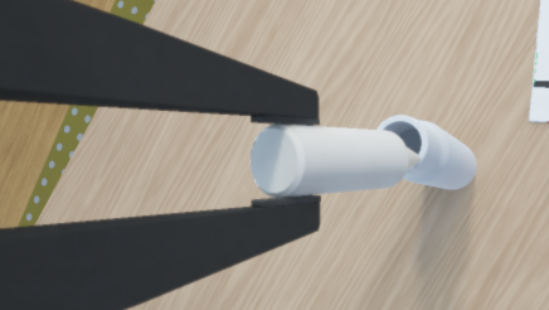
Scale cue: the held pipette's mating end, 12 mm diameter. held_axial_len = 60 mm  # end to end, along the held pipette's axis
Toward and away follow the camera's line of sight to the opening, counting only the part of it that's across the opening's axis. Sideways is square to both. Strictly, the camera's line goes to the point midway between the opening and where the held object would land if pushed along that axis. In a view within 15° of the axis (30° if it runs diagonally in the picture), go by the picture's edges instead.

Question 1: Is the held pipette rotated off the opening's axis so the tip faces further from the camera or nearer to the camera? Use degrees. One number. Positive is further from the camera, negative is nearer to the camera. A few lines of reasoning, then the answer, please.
Tip at (416, 158)
50 mm back along its center line: (305, 160)
If it were straight, that would be at (361, 138)
The difference has a component of 46.7 px further from the camera
At about 4.38 px/mm, that's 46.7 / 4.38 = 10.7 mm
Its back end leans asin(10.7 / 50) = 12° that way, so its tip points nearer to the camera
=> -12

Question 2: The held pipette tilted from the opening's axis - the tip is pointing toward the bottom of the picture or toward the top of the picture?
Up

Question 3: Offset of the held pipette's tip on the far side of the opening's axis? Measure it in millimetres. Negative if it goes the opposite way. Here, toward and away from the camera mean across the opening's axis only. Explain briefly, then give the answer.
Tip at (416, 158), opening at (399, 143)
Gap along the axis ≈ 0.5 mm
Pushed straight in, it lands at (417, 159)
Its miss has a component of 22.5 px nearer to the camera
Scale that way ≈ 3.38 px/mm
Offset = 22.5 / 3.38 = 6.7 mm
=> -6.7

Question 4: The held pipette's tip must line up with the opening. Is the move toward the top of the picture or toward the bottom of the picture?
Up
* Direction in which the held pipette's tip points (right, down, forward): [0.61, 0.03, 0.79]
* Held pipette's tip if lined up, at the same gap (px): (399, 143)
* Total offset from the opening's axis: 7.0 mm
